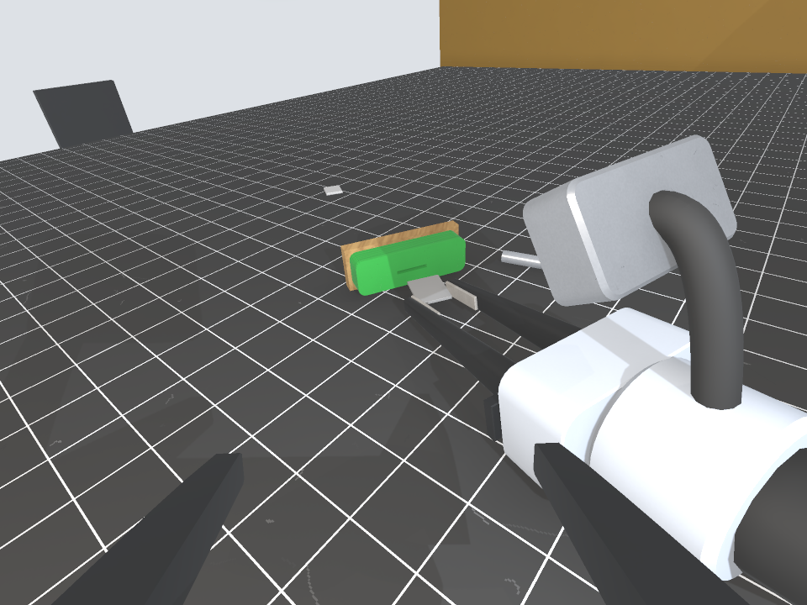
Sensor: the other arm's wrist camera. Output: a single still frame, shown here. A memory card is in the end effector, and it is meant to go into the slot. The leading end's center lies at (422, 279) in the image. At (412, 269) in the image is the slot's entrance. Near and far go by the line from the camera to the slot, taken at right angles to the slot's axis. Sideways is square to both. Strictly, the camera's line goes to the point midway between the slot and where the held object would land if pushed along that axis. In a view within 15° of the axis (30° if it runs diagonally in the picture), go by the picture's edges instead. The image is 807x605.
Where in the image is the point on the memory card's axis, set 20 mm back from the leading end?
(430, 292)
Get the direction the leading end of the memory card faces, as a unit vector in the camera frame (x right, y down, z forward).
[-0.24, -0.52, 0.82]
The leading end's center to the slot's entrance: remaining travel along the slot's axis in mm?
12.3 mm
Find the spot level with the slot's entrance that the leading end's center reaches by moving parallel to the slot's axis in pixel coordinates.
(416, 271)
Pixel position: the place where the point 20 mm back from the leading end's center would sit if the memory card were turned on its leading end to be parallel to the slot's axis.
(434, 291)
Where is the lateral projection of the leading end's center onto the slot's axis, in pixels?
(418, 276)
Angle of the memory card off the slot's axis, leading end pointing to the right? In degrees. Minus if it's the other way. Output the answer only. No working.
7
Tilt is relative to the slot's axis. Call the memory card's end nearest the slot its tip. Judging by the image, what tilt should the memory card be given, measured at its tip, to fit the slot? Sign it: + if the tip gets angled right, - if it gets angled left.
-7°
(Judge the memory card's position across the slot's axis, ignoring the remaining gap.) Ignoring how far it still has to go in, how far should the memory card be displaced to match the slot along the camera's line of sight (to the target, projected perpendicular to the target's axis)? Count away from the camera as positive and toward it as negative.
-4.3 mm
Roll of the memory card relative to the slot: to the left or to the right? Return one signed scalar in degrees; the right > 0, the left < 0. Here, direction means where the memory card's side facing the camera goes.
-3
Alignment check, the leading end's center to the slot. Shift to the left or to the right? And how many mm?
0.7 mm left
